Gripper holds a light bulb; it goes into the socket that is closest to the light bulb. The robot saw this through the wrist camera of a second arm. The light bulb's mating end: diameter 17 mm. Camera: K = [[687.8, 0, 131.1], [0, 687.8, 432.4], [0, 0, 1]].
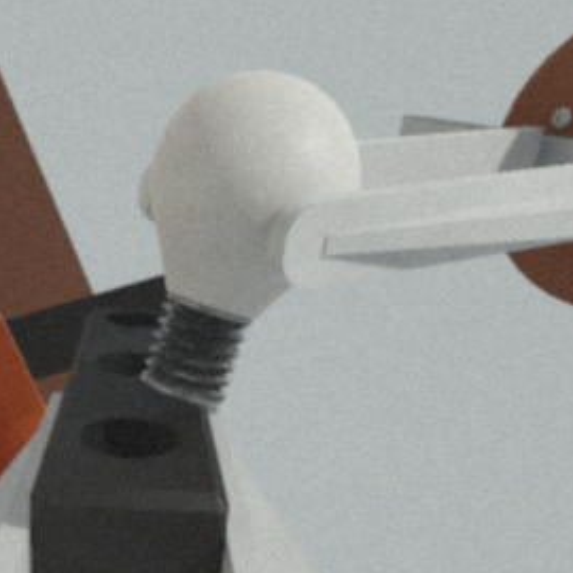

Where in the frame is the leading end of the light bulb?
[181, 391]
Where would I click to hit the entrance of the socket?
[128, 436]
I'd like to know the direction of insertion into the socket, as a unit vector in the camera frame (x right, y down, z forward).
[-0.04, 0.92, 0.40]
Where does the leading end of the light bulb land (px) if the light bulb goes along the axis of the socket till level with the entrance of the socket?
[179, 416]
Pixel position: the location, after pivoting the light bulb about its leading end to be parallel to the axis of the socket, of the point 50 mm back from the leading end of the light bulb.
[203, 96]
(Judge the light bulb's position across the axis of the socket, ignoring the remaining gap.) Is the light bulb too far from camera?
Yes
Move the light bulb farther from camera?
No
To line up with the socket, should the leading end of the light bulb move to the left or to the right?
left
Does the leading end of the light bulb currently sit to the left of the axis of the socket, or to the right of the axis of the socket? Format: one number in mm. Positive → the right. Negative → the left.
+9.1
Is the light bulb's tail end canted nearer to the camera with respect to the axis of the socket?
no
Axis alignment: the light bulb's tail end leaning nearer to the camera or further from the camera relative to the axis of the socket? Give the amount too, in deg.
further, 8°
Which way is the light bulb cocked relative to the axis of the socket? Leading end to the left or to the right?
left
